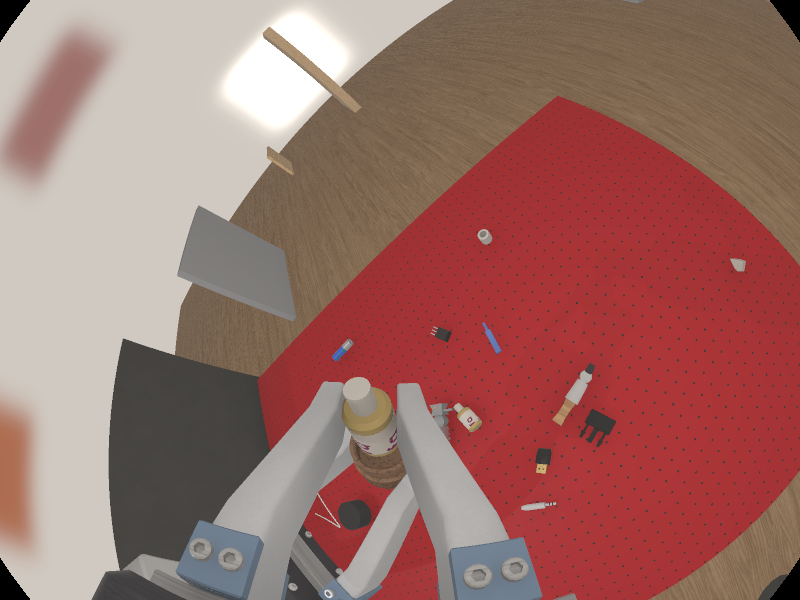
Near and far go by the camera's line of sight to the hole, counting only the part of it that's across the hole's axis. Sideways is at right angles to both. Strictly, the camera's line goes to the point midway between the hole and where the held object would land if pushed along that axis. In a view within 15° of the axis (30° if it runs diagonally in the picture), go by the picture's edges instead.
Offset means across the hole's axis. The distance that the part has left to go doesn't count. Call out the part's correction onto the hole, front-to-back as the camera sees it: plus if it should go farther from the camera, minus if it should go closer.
-2.3 mm
